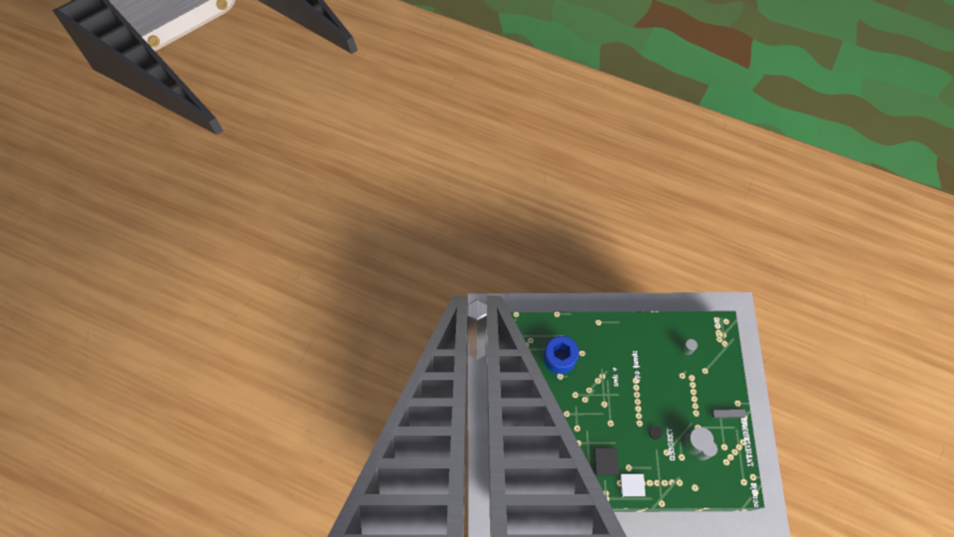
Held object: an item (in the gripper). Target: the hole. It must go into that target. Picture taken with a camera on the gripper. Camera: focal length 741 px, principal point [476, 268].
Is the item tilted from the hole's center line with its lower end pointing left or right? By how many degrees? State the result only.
0°

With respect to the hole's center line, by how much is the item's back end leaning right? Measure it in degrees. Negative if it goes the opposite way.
0

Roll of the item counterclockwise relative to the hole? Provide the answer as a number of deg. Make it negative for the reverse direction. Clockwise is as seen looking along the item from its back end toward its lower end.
0

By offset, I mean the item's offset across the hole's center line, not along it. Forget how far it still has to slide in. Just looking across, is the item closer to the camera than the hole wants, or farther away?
closer

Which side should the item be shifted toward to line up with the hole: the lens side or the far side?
the far side
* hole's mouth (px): [562, 351]
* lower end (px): [476, 351]
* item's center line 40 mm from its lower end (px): [477, 309]
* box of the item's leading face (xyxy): [468, 342, 485, 359]
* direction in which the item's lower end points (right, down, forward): [0.00, 0.38, 0.92]
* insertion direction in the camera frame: [0.00, 0.38, 0.92]
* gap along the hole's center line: 2.5 mm
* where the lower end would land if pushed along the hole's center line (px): [476, 353]
